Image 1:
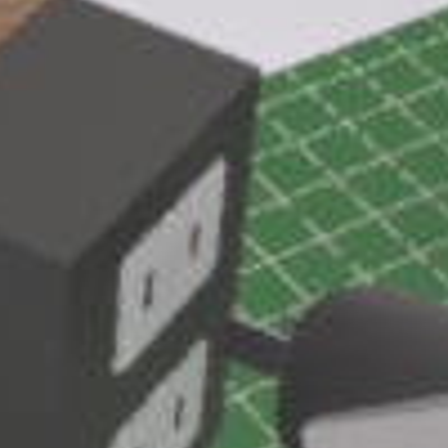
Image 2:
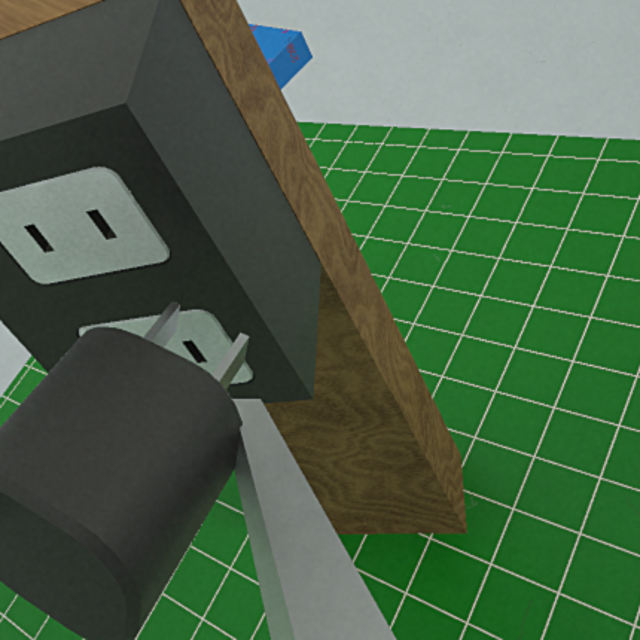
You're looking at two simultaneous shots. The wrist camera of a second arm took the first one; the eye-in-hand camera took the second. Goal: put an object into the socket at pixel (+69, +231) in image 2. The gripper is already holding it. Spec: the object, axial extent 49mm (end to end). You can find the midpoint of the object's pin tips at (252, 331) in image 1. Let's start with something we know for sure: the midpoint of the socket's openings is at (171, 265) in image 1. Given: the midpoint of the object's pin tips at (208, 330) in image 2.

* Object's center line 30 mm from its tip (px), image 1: (407, 398)
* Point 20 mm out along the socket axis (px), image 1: (297, 323)
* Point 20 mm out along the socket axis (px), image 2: (37, 328)
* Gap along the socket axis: 6.3 mm
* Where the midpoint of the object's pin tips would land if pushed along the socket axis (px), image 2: (213, 300)
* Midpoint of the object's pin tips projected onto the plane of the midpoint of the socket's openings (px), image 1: (217, 314)
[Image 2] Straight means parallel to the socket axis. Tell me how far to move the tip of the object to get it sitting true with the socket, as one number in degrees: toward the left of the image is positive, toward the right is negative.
21°
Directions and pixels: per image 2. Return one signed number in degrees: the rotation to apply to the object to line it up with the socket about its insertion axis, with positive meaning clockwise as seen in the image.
-28
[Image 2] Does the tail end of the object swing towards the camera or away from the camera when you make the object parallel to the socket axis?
Away
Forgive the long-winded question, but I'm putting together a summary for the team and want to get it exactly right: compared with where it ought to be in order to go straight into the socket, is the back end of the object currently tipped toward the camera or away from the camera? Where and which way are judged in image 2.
Toward
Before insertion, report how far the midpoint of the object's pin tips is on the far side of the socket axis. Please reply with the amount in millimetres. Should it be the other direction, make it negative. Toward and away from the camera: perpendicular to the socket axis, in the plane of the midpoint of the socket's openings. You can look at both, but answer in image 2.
8.5
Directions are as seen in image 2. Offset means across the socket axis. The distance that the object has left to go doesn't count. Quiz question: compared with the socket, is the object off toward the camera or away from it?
Away from it
